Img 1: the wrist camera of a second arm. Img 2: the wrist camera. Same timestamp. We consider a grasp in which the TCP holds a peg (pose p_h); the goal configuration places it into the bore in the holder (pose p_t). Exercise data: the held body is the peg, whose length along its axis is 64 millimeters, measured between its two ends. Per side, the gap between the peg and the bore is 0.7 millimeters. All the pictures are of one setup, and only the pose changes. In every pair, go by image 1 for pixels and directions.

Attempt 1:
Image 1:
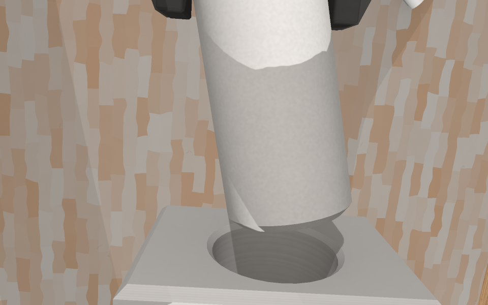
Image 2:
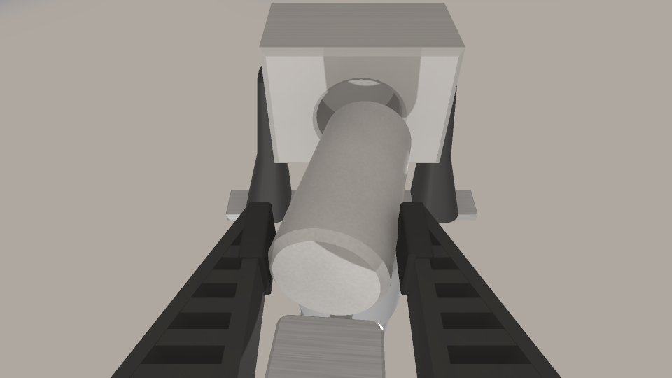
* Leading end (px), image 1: (289, 213)
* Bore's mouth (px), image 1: (275, 246)
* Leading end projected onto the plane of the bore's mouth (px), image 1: (286, 248)
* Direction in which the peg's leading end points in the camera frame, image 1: [0.15, 0.98, 0.12]
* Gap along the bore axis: 9.3 mm

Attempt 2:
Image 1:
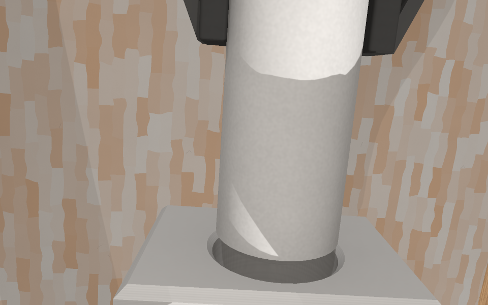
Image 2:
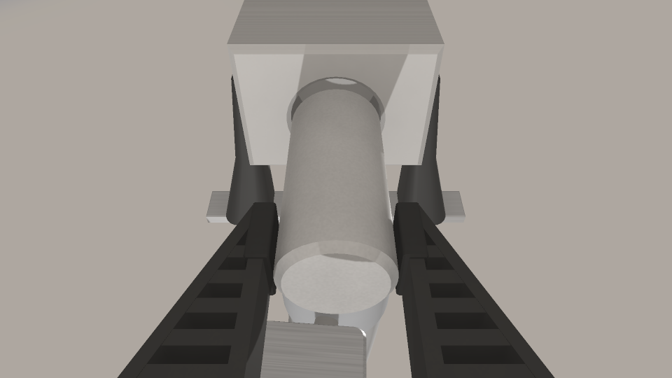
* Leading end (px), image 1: (275, 239)
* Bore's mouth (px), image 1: (275, 246)
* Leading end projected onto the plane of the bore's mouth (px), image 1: (275, 246)
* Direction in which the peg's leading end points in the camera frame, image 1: [-0.07, 0.98, 0.21]
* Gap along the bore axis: 1.9 mm

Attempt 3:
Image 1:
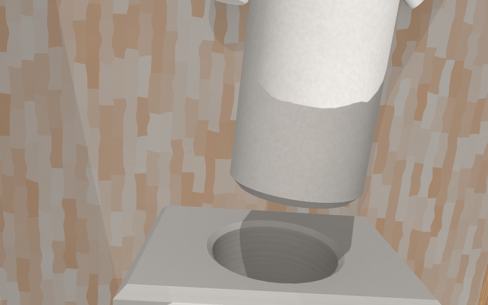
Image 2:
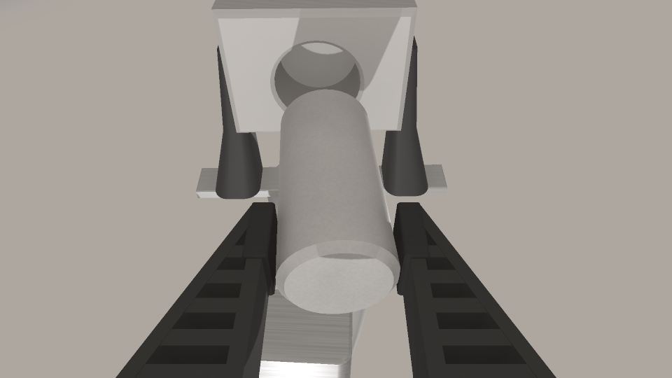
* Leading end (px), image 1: (293, 187)
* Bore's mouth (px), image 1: (275, 246)
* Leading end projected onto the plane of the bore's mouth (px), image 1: (287, 256)
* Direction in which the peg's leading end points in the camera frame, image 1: [-0.12, 0.97, 0.21]
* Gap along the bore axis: 17.0 mm
